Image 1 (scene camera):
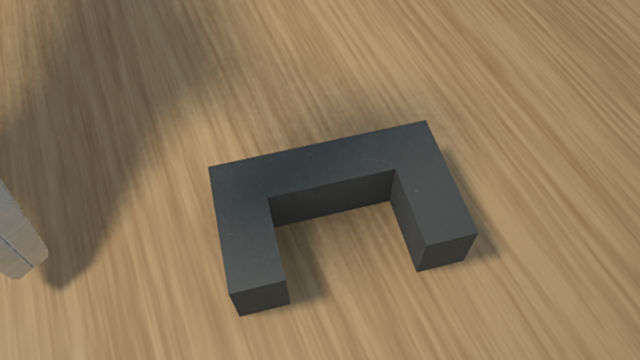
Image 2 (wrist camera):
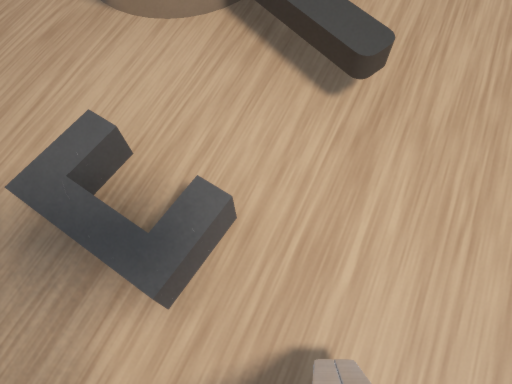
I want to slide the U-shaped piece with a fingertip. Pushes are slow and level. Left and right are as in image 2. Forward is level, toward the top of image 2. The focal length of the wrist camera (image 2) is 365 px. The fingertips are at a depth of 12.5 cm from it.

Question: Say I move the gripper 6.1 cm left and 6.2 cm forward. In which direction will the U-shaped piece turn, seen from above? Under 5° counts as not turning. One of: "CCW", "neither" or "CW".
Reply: CCW

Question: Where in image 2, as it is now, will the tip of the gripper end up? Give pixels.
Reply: (174, 205)
